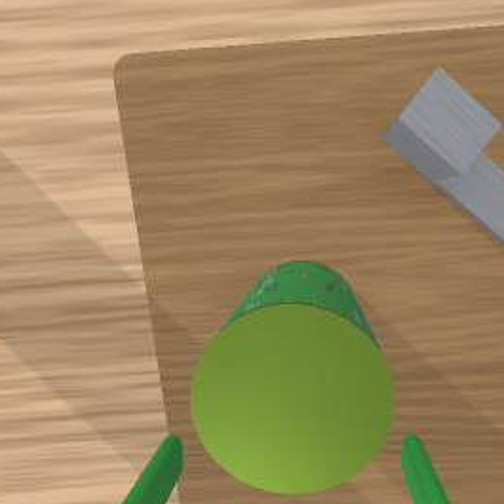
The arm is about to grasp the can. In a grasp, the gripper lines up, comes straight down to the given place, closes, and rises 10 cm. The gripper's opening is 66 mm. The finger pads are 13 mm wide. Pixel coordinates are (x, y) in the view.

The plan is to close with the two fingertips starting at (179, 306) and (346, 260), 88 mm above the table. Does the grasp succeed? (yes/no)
no
